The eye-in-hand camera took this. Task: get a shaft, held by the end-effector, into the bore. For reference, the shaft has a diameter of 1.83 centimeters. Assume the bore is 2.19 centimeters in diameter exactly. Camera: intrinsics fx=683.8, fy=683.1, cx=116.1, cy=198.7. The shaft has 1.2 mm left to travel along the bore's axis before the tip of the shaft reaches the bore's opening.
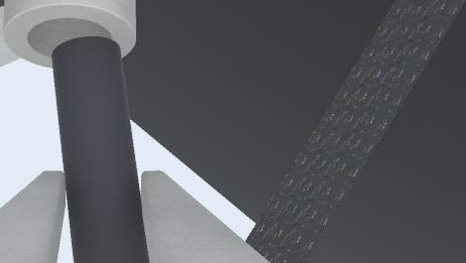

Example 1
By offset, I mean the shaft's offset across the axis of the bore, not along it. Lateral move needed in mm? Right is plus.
-4.2 mm
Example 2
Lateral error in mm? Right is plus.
4.2 mm
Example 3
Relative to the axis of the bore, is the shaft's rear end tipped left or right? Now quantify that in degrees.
7° right
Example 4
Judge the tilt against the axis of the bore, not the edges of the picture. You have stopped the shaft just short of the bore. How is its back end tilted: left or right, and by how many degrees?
Right, 7°
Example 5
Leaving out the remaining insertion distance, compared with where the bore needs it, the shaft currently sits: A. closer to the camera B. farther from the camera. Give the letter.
B
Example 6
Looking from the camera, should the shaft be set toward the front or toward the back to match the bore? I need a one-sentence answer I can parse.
It should be set toward the front.
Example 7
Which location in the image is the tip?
(86, 53)
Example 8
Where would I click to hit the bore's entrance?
(70, 40)
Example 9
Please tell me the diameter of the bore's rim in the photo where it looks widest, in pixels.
85
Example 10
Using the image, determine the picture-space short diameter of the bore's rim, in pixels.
42
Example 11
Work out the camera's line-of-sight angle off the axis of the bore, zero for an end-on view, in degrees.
61
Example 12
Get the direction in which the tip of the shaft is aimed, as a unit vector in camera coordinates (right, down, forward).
[-0.12, -0.96, 0.27]
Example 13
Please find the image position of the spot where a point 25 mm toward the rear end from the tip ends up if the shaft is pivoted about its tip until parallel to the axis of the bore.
(85, 142)
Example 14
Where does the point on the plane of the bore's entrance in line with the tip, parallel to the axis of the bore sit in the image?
(86, 49)
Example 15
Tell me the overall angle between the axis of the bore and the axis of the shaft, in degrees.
7
